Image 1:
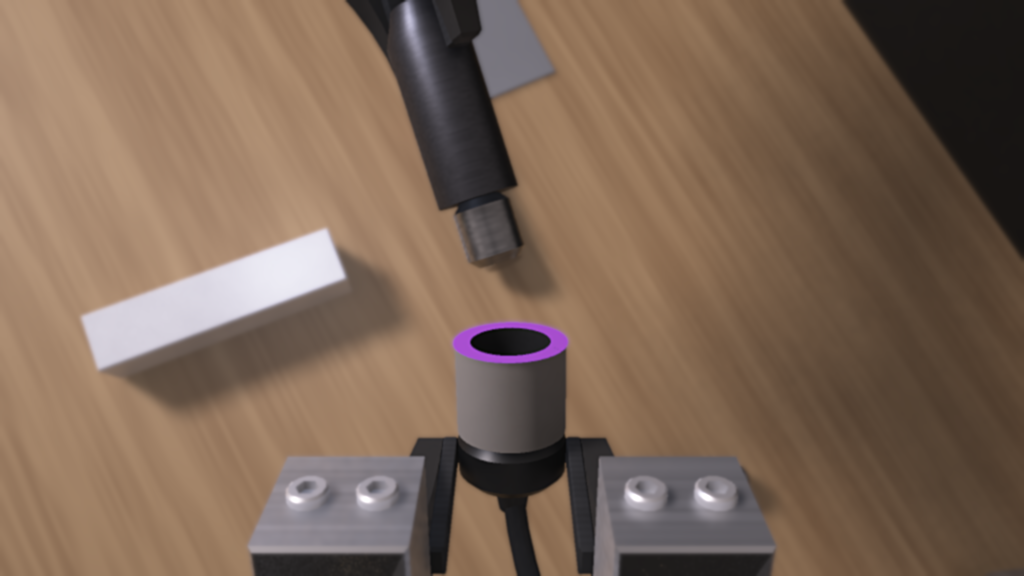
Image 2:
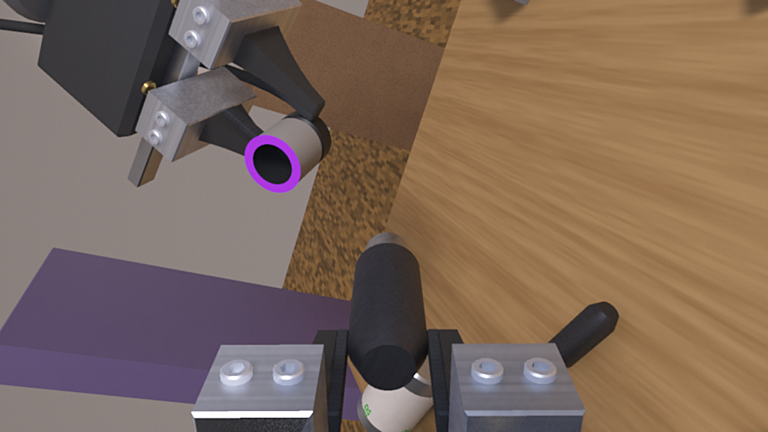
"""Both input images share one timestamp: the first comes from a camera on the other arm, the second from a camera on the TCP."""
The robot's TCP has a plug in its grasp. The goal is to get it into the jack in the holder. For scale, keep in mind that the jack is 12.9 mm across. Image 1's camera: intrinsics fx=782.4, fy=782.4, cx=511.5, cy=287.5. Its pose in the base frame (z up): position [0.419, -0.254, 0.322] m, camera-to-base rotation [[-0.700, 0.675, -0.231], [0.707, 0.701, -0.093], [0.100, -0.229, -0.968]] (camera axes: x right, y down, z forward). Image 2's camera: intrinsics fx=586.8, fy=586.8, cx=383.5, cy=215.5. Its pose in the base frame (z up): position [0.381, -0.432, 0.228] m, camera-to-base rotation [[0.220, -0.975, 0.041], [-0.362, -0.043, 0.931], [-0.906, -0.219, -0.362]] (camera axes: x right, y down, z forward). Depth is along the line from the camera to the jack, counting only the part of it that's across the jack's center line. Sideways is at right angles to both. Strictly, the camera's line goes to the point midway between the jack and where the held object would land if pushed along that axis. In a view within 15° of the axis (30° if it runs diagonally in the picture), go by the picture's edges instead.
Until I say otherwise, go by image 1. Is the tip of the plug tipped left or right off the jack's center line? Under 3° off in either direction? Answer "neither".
Right
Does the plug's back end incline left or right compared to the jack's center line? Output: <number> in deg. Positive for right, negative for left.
-16.8
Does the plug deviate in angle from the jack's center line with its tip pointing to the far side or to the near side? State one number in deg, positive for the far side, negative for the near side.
-12.9
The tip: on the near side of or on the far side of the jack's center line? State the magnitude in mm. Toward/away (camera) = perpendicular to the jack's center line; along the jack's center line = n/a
Far side, 41.6 mm
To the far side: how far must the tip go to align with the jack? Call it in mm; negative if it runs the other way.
-41.6
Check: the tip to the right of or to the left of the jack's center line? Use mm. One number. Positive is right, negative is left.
-1.8
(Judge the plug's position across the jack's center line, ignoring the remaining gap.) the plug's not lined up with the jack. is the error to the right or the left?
to the left
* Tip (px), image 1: (499, 262)
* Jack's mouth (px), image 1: (510, 341)
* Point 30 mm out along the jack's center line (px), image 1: (507, 151)
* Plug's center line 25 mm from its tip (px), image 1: (462, 147)
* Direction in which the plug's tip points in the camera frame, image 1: [0.30, 0.95, 0.07]
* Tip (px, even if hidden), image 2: (387, 249)
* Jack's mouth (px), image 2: (272, 164)
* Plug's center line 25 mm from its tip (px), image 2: (387, 293)
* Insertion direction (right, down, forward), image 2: [0.34, -0.48, 0.81]
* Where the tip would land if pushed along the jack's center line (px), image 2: (389, 245)
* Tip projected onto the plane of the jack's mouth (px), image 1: (499, 271)
